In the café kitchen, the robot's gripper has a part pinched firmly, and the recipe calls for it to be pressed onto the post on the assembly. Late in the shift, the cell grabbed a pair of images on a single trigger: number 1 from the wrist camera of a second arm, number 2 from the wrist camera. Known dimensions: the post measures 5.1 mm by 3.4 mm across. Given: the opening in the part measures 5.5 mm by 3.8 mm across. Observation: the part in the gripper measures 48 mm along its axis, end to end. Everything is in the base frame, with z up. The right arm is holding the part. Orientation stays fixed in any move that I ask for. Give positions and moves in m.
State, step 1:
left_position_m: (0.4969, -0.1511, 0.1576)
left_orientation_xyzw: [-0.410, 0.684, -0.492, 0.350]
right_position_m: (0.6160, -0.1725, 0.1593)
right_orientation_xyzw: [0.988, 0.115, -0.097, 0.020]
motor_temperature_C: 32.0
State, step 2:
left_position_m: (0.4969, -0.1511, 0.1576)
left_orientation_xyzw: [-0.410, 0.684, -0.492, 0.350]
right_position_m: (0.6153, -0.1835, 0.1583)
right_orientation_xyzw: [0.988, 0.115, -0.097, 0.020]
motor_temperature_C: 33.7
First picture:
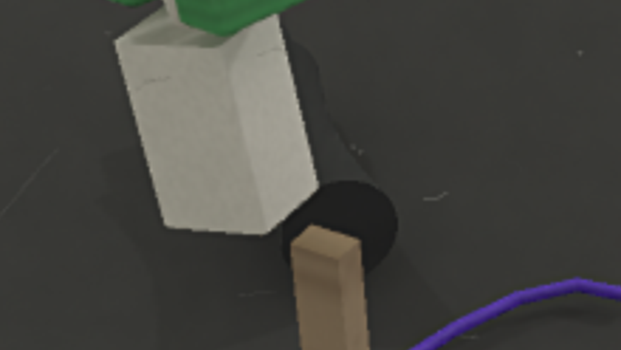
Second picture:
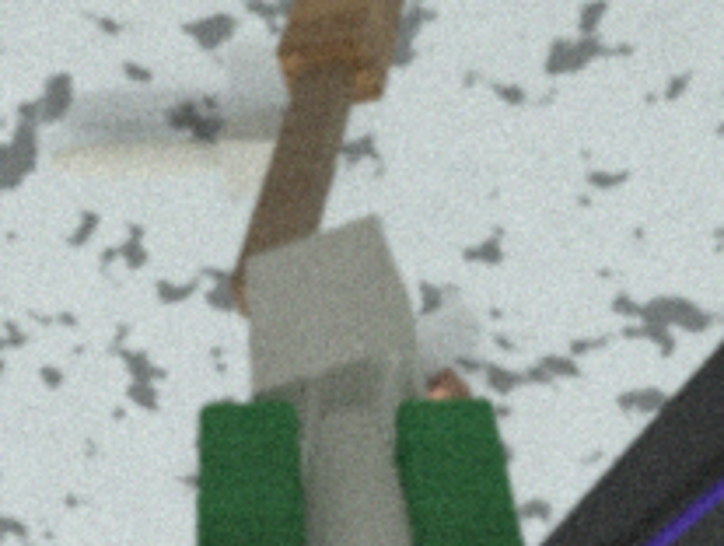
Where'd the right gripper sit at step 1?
(0.6160, -0.1725, 0.1593)
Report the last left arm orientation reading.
[-0.410, 0.684, -0.492, 0.350]
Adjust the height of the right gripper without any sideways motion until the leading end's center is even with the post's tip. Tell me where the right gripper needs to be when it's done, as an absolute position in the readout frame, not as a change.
(0.6153, -0.1835, 0.1555)
